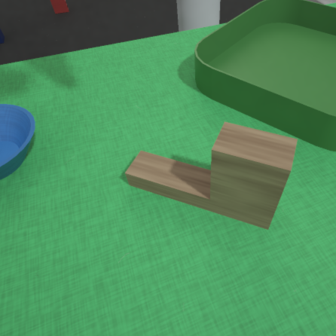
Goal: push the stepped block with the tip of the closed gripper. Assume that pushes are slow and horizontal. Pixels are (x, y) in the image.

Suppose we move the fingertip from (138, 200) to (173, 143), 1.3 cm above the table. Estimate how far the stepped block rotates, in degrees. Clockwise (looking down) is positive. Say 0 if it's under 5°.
38
